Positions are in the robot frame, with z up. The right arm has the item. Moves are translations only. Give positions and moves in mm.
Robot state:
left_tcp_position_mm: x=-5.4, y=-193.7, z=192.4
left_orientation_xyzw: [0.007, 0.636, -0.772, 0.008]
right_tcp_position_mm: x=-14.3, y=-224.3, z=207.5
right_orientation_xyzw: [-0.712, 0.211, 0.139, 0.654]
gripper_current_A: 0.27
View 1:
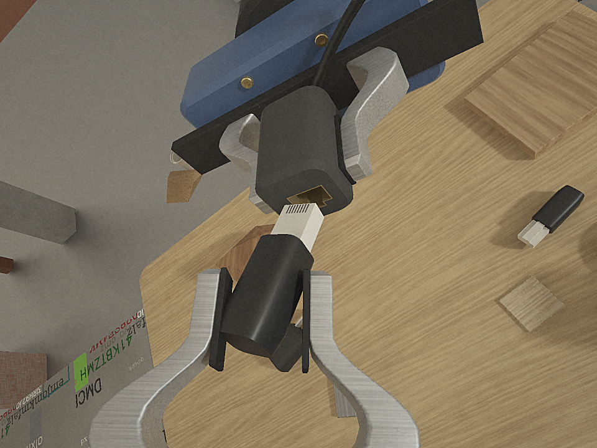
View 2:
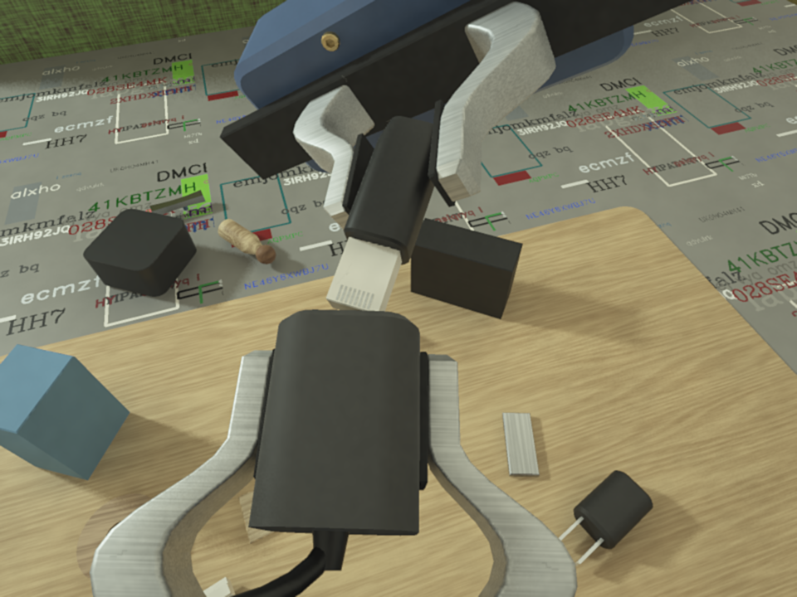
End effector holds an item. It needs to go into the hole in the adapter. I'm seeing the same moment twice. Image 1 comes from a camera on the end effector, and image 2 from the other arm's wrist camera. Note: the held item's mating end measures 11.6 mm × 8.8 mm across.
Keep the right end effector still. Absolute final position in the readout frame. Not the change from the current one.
x=-14.3, y=-224.3, z=207.5
